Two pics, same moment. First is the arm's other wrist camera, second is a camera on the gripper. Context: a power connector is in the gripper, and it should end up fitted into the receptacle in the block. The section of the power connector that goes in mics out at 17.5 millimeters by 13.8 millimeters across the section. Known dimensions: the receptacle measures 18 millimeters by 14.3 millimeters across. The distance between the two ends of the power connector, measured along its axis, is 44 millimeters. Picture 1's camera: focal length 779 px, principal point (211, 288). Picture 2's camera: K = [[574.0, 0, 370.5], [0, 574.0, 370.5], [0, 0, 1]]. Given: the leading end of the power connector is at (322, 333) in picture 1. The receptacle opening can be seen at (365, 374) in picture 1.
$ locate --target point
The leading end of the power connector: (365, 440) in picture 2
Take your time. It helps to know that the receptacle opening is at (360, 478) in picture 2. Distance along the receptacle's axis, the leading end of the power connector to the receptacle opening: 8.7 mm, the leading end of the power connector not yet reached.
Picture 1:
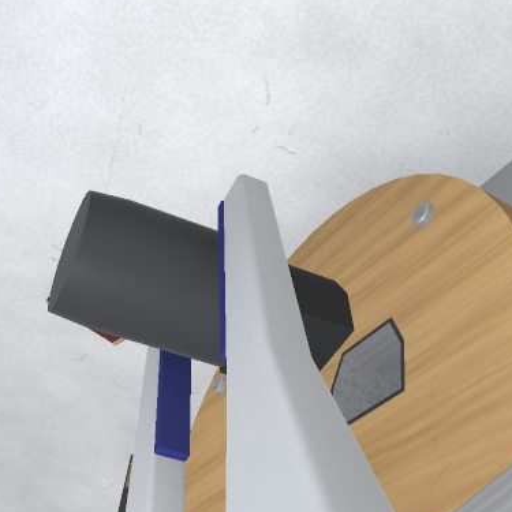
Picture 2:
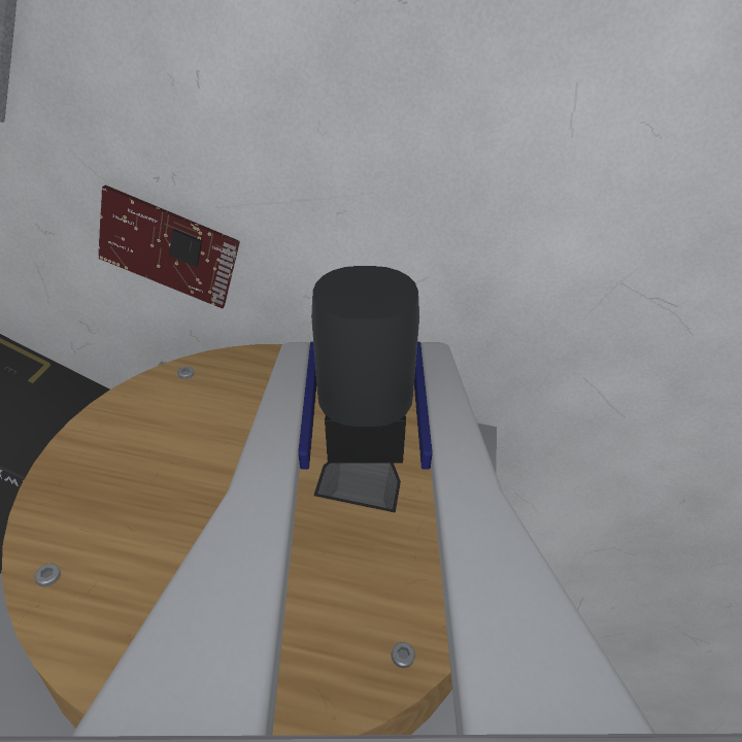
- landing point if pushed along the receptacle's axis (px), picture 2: (362, 464)
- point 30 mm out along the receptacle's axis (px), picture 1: (208, 302)

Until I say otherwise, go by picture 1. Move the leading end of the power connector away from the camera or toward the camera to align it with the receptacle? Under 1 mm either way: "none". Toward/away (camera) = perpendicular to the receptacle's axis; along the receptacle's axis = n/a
toward

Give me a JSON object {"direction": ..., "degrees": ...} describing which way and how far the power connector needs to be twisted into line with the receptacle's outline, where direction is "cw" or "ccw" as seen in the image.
{"direction": "cw", "degrees": 10}

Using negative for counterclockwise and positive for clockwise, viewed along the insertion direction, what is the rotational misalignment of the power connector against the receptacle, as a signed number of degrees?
-10°

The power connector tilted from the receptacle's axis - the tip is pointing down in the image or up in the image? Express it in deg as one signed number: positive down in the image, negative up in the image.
-7
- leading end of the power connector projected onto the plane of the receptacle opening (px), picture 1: (364, 353)
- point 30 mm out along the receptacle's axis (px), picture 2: (373, 386)
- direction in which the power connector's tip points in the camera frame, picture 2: [-0.01, 0.73, 0.68]
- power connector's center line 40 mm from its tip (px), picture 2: (365, 307)
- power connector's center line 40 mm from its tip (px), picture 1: (93, 259)

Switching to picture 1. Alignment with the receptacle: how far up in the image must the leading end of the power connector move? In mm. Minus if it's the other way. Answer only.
-3.1

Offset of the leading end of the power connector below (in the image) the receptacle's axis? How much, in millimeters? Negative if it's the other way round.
-3.1

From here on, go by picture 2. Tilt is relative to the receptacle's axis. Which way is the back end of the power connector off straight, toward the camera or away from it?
Toward the camera, by 4°.

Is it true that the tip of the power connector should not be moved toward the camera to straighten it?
No
